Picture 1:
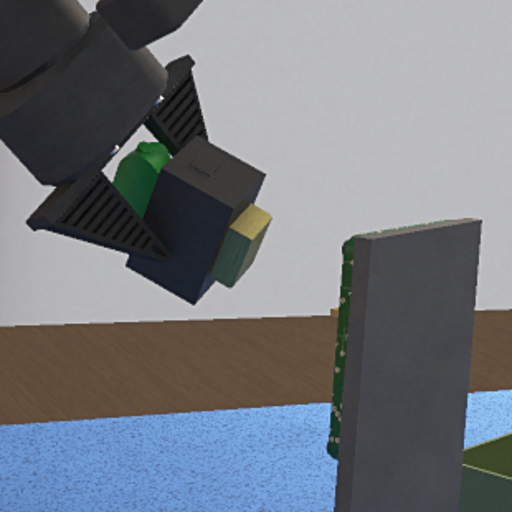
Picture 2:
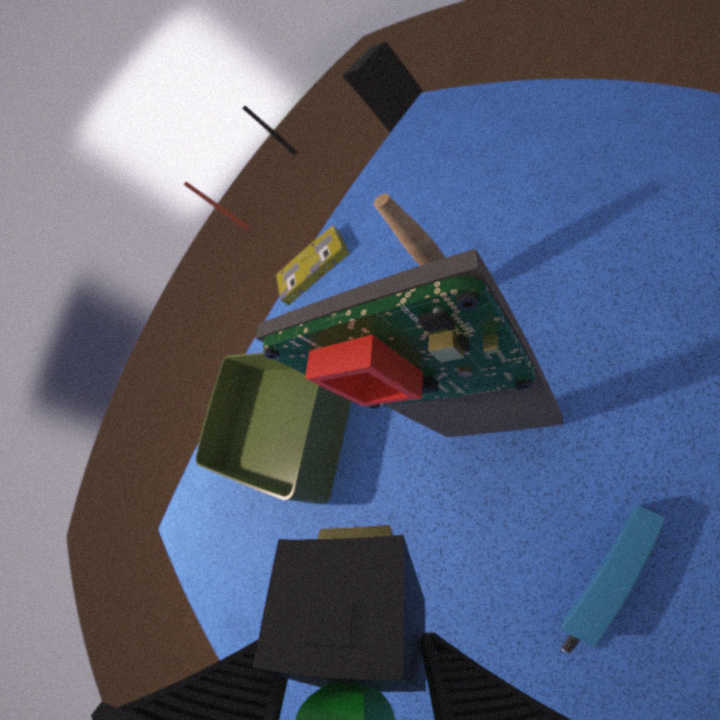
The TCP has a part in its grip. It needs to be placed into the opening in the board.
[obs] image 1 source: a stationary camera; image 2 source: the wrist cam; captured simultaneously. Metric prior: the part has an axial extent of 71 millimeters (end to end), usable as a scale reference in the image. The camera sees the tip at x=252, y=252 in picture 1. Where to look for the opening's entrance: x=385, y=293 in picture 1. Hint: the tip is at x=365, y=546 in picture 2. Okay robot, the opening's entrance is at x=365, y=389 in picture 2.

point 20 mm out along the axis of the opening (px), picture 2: x=361, y=436
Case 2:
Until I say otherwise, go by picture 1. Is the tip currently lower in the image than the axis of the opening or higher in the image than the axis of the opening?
higher
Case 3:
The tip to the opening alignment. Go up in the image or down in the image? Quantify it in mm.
8 mm down
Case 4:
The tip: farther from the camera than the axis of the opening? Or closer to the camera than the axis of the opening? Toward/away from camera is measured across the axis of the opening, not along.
closer
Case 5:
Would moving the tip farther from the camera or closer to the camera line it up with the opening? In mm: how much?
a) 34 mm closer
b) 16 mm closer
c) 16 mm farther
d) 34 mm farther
c
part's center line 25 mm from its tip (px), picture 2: x=361, y=616
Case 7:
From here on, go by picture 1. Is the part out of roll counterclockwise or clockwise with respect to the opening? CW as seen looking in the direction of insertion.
clockwise
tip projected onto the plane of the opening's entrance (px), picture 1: x=371, y=272
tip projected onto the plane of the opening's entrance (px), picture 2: x=379, y=375
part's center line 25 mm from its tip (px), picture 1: x=204, y=225
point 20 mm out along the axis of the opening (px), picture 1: x=346, y=286
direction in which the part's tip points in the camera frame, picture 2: [0.06, -0.58, 0.81]
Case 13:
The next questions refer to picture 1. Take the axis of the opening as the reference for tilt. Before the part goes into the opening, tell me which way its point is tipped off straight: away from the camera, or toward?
Away
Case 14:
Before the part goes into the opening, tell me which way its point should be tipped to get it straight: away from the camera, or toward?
Toward
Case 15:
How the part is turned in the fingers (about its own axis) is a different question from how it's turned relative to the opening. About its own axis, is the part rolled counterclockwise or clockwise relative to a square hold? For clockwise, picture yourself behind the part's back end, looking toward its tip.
counterclockwise
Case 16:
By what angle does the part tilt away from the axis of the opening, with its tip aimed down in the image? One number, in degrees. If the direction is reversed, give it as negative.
20
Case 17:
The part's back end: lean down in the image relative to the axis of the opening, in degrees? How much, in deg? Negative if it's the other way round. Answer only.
-20
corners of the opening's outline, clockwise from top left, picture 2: x=319, y=381, x=367, y=372, x=408, y=397, x=364, y=403
